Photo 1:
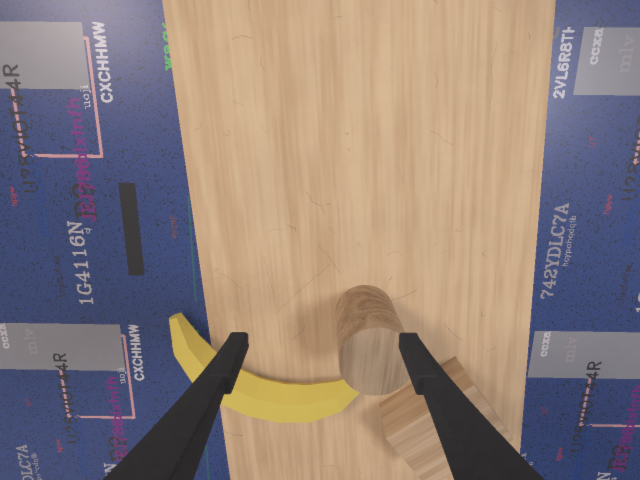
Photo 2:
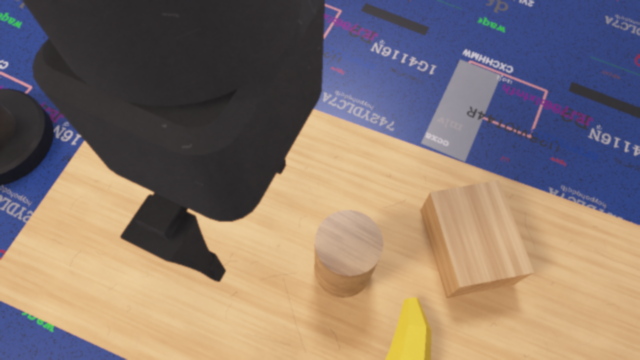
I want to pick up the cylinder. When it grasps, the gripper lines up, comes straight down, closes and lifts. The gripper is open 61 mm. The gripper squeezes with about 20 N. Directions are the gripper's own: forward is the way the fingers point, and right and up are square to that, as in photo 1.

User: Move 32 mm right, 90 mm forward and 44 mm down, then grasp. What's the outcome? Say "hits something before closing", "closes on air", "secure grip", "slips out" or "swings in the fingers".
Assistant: secure grip

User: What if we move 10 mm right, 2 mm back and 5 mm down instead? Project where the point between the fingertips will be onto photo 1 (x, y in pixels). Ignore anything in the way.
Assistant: [348, 353]

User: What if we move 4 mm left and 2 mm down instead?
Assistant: [314, 345]

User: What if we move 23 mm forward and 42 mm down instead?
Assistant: [323, 395]

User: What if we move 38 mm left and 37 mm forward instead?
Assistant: [248, 303]
